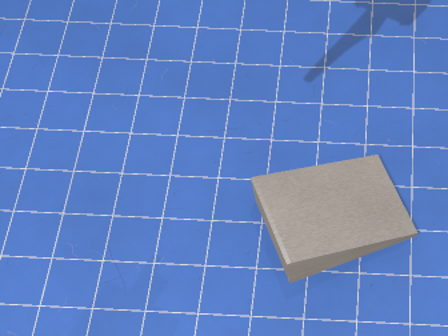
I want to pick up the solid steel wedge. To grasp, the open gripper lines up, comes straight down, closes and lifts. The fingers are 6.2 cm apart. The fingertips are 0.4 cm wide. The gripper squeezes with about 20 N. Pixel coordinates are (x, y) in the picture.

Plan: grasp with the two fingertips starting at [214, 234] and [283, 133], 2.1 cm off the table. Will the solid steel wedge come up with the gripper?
No
